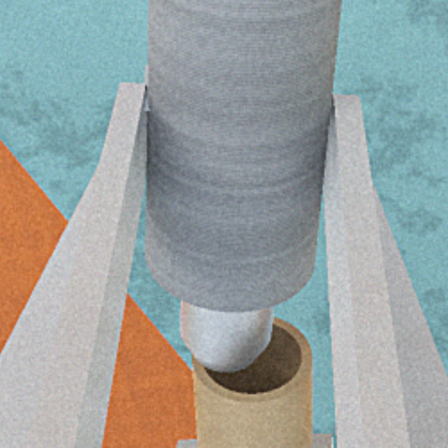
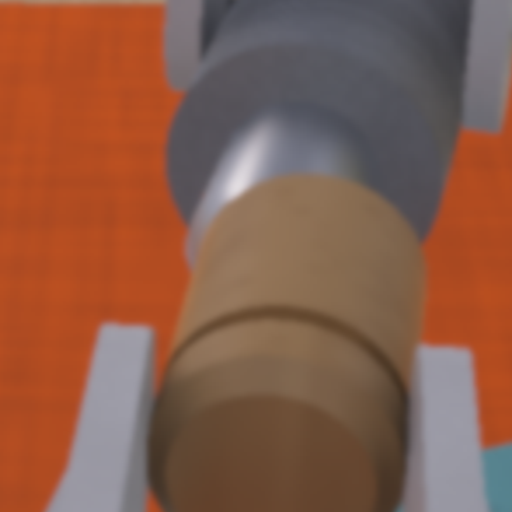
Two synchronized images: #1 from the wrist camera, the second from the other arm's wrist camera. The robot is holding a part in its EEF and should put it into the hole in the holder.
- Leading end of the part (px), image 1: [224, 347]
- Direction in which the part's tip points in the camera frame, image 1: [-0.04, 0.88, 0.47]
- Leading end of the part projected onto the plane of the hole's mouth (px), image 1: [224, 349]
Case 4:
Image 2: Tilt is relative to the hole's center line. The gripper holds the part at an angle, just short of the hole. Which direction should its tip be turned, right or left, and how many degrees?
Right, 4 degrees
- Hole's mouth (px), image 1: [252, 355]
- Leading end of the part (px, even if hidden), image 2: [260, 280]
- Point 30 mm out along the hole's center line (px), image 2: [350, 85]
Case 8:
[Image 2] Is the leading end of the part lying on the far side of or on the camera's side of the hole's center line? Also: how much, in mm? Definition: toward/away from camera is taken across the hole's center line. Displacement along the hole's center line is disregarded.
1.5 mm to the far side
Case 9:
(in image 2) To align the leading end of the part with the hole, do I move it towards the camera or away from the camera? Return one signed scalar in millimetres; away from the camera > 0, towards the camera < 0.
-1.5
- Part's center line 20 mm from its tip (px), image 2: [311, 149]
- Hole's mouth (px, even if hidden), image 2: [311, 275]
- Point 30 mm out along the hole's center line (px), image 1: [246, 167]
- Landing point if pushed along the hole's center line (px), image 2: [259, 283]
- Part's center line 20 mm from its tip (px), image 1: [231, 226]
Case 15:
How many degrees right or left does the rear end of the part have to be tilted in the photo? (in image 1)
4° left.
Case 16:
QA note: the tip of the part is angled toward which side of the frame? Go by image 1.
Left
